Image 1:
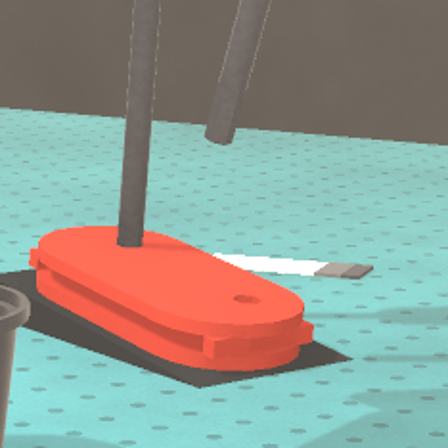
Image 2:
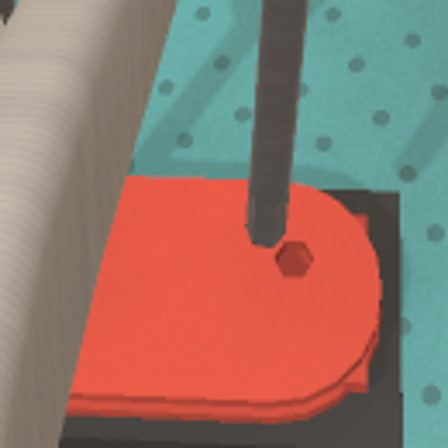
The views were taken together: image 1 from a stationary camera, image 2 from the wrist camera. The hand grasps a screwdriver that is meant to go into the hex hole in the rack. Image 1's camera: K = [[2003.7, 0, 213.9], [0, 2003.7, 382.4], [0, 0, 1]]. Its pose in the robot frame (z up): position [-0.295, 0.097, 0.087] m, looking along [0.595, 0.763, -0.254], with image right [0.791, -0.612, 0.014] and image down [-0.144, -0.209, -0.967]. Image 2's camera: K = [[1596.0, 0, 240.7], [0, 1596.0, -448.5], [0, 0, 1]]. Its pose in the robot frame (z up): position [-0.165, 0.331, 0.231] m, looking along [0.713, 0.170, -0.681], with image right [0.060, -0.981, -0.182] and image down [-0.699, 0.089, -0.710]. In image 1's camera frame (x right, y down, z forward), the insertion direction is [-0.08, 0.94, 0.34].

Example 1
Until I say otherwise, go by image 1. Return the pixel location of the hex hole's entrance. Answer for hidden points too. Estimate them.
[247, 299]
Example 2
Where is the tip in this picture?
[217, 141]
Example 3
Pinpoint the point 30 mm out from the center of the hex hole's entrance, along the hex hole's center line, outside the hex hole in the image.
[263, 135]
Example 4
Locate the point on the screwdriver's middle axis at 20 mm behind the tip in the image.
[248, 28]
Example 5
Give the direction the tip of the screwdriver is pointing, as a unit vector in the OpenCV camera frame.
[-0.26, 0.91, 0.32]
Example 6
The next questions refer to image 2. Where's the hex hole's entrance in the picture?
[293, 259]
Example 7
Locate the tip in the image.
[265, 231]
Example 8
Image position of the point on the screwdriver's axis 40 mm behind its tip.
[283, 24]
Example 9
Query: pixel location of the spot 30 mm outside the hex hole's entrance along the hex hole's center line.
[283, 161]
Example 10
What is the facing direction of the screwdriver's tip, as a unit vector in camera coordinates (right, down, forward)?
[-0.04, 0.81, 0.59]
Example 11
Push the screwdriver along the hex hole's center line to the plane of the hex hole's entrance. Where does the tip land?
[277, 322]
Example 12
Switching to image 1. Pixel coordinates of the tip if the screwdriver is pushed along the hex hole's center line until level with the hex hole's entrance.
[203, 302]
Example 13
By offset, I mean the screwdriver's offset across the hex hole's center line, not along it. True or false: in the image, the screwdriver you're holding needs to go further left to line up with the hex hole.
False
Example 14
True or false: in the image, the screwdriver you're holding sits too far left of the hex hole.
True
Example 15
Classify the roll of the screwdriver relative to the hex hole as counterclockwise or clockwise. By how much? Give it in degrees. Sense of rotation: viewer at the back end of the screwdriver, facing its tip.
clockwise, 7.4 degrees
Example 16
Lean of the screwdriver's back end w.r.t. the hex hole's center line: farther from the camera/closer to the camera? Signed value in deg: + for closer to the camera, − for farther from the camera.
-1.0
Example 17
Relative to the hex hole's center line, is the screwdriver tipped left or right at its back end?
right
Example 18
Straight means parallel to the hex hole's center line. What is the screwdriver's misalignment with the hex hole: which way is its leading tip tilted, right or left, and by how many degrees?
Left, 10.0 degrees
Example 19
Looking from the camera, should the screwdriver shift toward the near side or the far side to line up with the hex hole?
Far side
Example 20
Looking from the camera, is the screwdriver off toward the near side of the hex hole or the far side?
Near side
